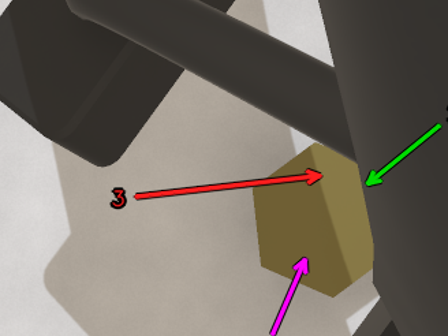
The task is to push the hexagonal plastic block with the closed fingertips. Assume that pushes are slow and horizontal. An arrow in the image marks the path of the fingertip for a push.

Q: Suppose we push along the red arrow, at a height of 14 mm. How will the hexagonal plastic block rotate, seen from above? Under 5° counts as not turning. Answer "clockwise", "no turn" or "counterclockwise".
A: clockwise

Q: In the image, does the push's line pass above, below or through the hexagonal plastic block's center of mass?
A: Above it

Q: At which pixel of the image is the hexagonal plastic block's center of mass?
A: (323, 220)

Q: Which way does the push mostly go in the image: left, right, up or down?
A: right

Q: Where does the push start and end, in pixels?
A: From (136, 196) to (319, 175)
